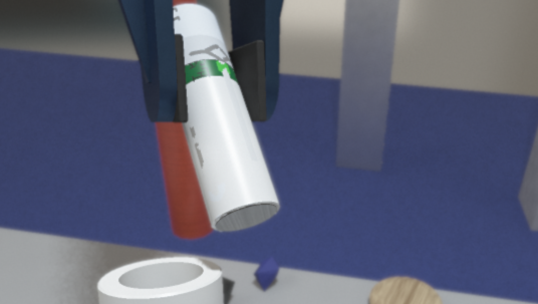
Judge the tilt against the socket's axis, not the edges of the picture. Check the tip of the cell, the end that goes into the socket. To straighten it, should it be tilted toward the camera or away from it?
Away from it
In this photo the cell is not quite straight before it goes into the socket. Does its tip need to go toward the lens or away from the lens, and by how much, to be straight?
Away from the lens, 32°
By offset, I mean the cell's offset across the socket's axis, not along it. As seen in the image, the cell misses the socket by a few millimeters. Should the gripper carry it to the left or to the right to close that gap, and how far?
To the left, 17.3 mm
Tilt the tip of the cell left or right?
Left
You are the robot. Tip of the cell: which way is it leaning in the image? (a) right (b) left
a
